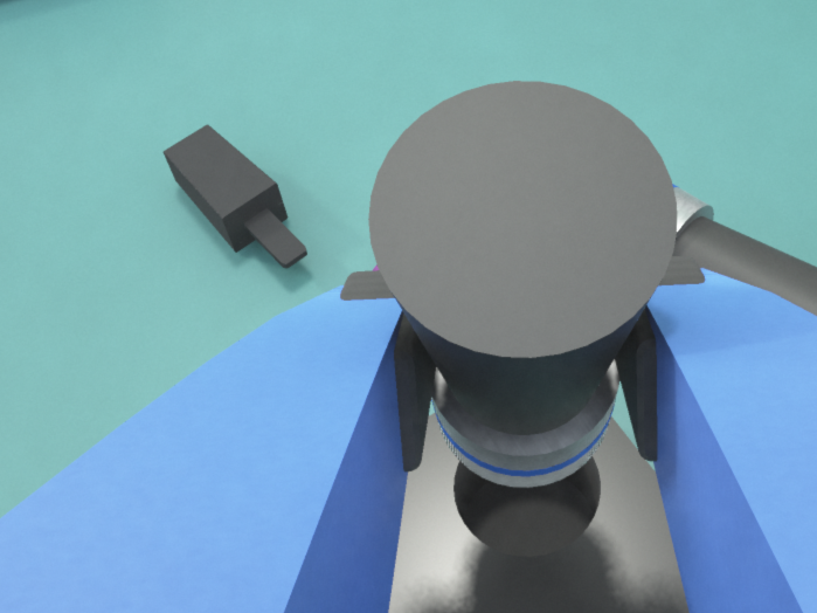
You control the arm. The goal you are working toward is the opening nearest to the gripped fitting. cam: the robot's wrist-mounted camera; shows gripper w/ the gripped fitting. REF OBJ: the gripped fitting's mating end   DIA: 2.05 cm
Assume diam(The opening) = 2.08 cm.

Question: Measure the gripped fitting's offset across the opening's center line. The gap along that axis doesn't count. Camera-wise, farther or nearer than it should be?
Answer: Nearer
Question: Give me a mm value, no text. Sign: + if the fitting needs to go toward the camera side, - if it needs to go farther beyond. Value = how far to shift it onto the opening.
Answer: -1.9
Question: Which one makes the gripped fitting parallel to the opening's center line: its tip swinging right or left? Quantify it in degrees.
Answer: 1° right
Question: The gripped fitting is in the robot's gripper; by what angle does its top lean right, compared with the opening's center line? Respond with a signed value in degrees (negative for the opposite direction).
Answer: 1
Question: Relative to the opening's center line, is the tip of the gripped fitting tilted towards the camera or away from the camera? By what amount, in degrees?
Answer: 12° away
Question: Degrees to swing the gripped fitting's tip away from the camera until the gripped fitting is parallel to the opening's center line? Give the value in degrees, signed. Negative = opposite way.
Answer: -12
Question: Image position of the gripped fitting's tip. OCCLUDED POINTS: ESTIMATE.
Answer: [523, 412]
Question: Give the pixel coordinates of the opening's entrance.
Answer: [526, 485]
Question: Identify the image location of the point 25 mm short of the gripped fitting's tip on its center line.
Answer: [523, 342]
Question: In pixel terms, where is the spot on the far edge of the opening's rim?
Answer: [524, 419]
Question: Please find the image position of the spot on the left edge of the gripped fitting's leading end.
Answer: [461, 414]
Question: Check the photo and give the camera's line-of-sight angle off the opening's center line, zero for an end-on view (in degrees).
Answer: 24
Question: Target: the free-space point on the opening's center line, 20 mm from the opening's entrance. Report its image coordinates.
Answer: [524, 419]
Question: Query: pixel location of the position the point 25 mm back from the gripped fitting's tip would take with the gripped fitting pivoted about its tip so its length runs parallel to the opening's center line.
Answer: [518, 297]
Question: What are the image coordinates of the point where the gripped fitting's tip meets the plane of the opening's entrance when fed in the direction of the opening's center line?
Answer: [526, 498]
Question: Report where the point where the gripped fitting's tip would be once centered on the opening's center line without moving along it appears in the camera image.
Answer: [523, 398]
